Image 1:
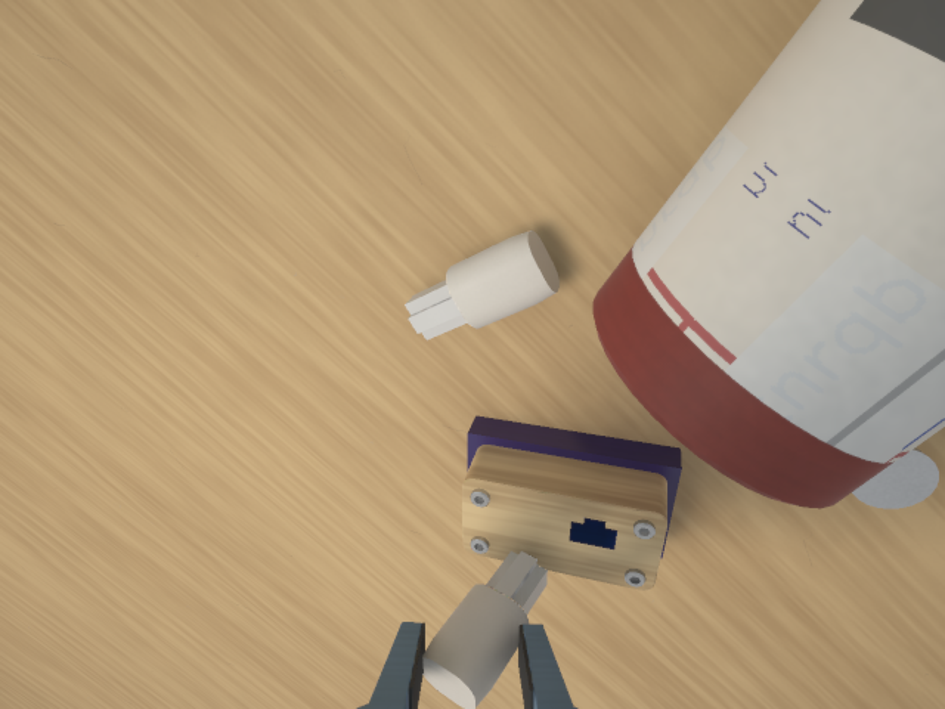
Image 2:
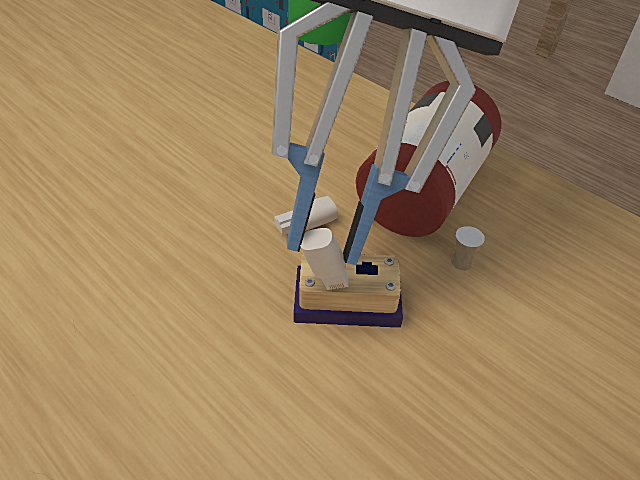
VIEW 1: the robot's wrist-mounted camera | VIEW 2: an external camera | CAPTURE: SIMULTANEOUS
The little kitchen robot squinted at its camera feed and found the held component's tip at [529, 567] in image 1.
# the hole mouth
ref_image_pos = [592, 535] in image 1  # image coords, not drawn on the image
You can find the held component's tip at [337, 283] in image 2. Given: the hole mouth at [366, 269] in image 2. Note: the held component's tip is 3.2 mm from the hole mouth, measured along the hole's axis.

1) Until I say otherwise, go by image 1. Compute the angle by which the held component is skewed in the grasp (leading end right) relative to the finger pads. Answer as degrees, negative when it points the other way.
34
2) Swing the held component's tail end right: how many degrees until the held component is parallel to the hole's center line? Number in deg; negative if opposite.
19
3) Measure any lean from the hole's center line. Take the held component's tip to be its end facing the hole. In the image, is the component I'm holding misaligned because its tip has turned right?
Yes
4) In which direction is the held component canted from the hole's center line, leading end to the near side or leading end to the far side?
Near side
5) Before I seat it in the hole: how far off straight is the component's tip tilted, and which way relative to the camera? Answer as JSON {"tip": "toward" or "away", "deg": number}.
{"tip": "toward", "deg": 6}
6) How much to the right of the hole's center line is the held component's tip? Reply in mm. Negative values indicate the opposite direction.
-15.2
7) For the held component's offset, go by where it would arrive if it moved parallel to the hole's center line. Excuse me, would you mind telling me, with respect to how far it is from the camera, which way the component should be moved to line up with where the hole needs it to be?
Nearer the camera
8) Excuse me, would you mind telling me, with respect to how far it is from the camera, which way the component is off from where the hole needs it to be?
Too far from the camera
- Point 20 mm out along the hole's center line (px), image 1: [584, 595]
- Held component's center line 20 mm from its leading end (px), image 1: [490, 622]
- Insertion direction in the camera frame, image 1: [0.27, -0.46, 0.84]
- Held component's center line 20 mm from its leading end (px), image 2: [327, 261]
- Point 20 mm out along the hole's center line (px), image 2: [370, 245]
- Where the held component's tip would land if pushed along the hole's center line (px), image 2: [337, 287]
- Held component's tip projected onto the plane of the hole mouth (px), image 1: [531, 558]
